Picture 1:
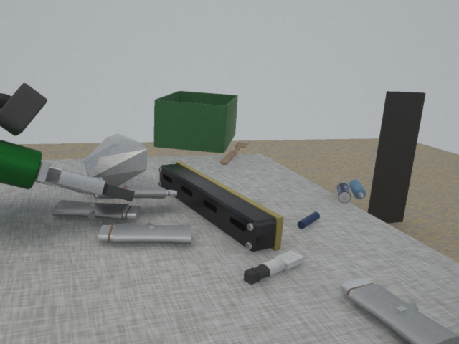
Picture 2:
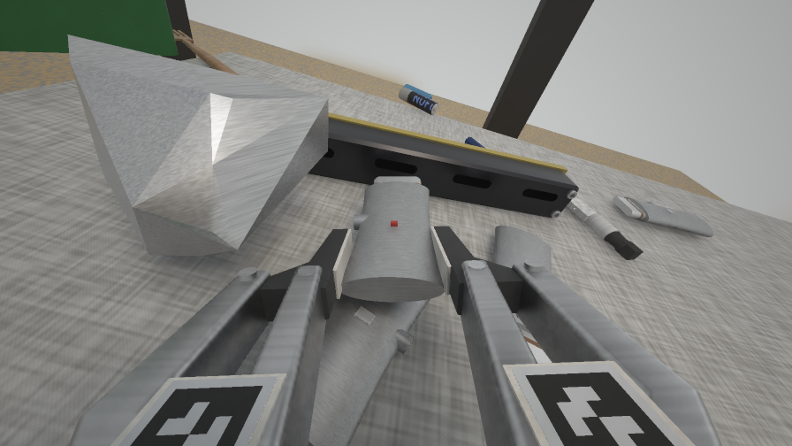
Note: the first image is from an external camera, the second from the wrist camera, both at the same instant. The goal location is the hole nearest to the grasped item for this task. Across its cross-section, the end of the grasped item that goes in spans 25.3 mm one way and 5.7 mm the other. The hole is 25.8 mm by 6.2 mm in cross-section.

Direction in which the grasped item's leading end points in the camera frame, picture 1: [0.88, 0.02, 0.47]
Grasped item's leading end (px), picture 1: [172, 192]

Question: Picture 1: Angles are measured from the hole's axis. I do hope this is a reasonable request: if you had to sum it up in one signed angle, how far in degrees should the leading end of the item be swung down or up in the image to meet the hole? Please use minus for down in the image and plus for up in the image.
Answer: +7°

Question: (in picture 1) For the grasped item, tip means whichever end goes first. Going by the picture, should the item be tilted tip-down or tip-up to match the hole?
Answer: tip-up
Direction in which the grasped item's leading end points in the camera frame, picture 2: [0.03, -0.56, 0.82]
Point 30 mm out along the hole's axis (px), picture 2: [398, 195]
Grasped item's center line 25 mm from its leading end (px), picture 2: [396, 204]
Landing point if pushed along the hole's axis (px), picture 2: [396, 166]
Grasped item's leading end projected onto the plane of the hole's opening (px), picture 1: [186, 191]
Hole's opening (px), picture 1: [186, 191]

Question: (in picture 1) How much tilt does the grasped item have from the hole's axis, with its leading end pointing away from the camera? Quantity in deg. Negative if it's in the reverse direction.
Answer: -3

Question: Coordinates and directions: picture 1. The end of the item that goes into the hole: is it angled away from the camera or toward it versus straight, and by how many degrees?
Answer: Toward the camera, 3°
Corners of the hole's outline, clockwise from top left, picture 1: [181, 184], [192, 191], [192, 197], [181, 190]
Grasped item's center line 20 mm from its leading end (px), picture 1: [154, 192]
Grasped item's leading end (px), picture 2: [397, 180]
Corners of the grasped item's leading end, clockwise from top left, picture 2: [375, 176], [419, 176], [419, 185], [376, 185]
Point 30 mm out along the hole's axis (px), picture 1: [160, 194]

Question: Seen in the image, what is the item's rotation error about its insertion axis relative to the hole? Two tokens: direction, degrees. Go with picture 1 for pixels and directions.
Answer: anticlockwise 14
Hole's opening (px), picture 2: [396, 166]
